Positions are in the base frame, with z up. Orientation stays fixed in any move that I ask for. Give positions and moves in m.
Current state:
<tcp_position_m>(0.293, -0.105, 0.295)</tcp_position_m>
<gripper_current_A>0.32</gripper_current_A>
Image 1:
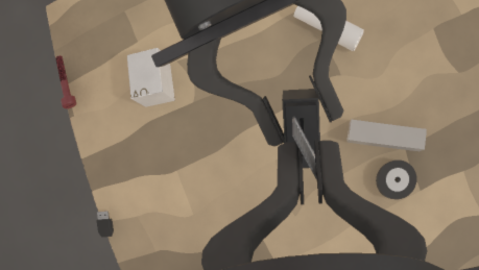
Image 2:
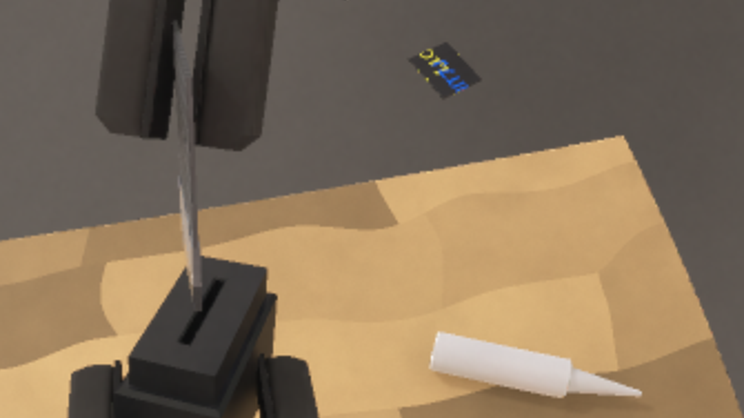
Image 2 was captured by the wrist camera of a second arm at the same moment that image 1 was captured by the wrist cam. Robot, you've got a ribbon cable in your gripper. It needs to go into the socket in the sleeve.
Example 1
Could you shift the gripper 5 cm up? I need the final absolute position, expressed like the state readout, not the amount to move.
(0.293, -0.105, 0.345)
